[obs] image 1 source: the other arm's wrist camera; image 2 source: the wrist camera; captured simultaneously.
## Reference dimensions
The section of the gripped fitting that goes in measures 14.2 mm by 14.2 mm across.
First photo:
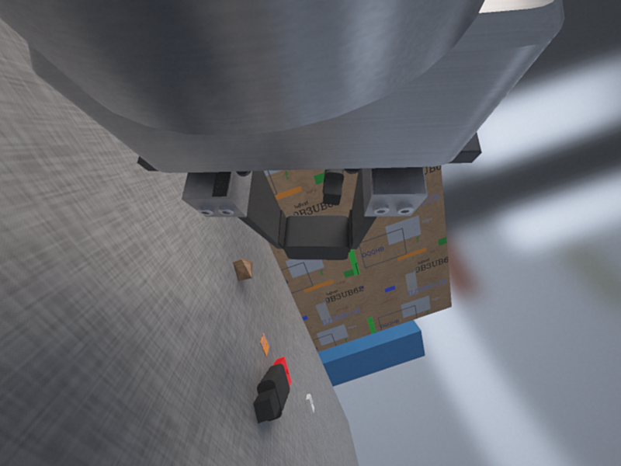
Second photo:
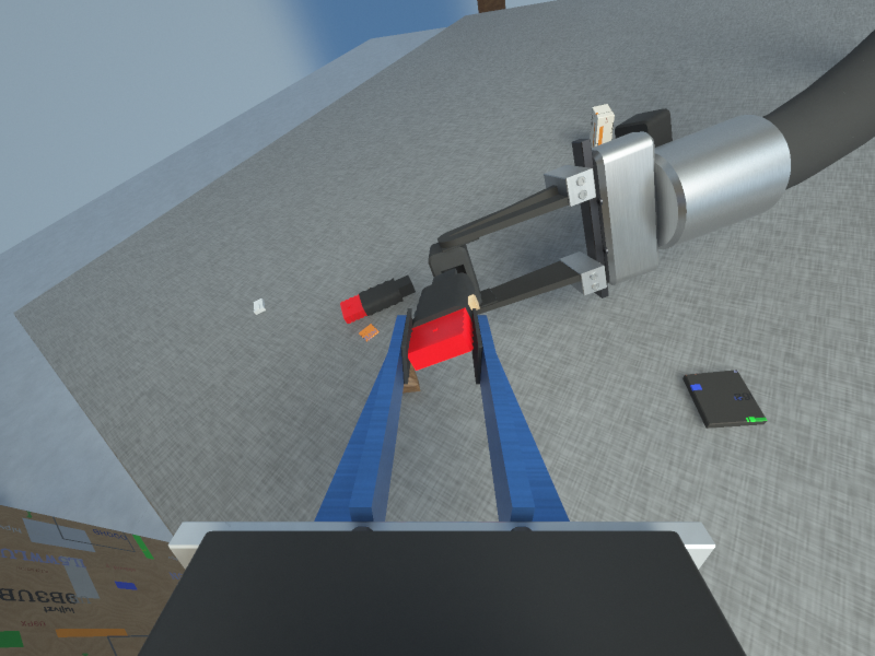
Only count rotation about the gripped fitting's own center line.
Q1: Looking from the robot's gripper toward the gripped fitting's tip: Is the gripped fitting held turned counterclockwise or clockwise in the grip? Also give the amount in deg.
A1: 25° counterclockwise
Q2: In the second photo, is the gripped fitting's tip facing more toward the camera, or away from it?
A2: Away
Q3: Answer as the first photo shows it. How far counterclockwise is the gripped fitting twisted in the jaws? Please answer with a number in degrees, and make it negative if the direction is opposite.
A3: -25
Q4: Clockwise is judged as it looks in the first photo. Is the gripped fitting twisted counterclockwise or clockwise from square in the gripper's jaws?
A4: Clockwise
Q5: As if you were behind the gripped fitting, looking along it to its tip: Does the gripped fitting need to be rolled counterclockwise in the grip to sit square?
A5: No
